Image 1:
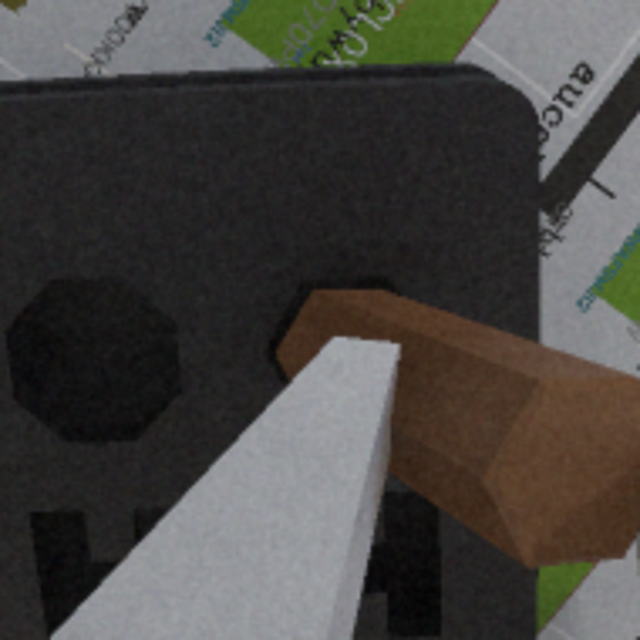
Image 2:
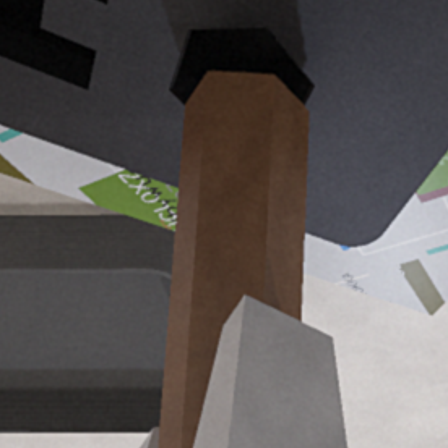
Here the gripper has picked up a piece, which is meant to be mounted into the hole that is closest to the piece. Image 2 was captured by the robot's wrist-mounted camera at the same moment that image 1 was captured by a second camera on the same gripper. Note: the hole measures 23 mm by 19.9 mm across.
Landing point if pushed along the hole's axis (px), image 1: x=341, y=342
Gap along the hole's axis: 4 mm
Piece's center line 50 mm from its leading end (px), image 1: x=495, y=428
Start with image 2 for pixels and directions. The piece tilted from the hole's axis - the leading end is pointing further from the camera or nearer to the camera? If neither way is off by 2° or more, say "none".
Nearer
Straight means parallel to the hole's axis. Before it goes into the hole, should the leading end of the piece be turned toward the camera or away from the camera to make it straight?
away
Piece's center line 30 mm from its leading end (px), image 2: x=237, y=278
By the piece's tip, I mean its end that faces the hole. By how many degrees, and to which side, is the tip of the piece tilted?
4° to the left
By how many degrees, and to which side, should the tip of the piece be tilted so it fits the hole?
4° to the right
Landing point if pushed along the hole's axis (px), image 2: x=250, y=86
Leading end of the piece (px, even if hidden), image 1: x=343, y=351
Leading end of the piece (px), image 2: x=247, y=103
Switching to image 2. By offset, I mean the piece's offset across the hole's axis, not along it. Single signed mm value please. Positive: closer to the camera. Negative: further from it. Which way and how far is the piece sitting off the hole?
1
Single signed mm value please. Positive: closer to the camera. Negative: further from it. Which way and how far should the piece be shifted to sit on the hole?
-1
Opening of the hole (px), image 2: x=241, y=87
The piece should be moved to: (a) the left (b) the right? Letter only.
a
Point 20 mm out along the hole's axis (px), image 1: x=358, y=398
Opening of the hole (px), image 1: x=348, y=350
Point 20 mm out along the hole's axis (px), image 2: x=228, y=175
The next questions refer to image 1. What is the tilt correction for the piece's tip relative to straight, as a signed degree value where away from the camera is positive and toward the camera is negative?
-5°
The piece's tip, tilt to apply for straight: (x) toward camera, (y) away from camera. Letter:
x
